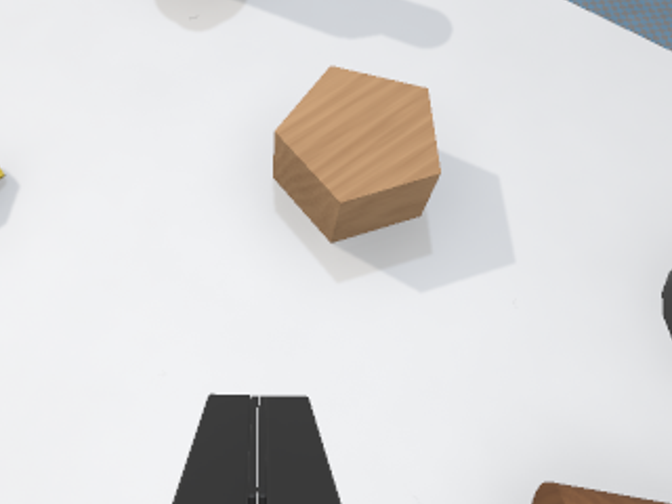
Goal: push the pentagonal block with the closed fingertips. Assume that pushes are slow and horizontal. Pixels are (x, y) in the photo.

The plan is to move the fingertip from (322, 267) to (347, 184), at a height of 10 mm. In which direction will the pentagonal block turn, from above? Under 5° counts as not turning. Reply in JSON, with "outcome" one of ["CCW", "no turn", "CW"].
{"outcome": "no turn"}

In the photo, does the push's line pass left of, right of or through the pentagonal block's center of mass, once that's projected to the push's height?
Through it

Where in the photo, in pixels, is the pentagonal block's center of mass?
(356, 154)

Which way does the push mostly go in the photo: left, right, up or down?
up
